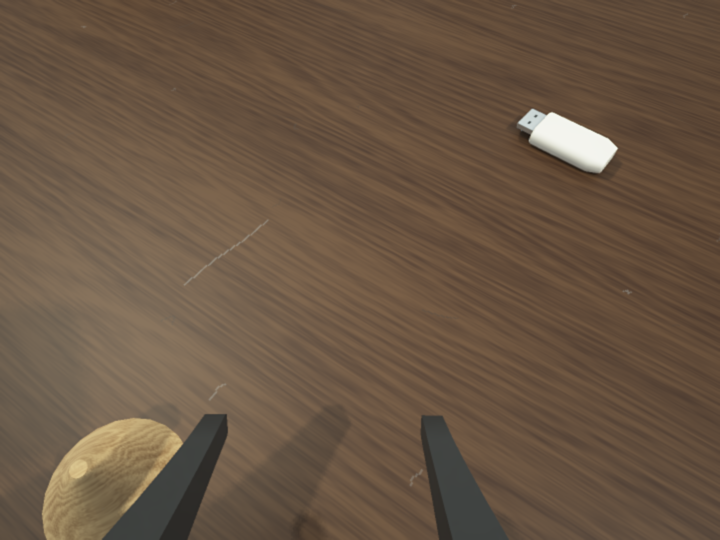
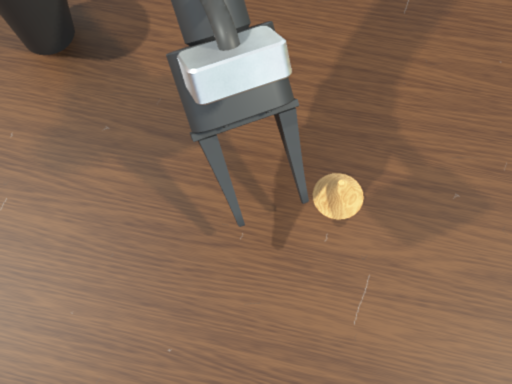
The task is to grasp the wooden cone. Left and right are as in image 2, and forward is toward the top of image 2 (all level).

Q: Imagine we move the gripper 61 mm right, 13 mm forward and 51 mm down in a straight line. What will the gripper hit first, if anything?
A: The wooden cone
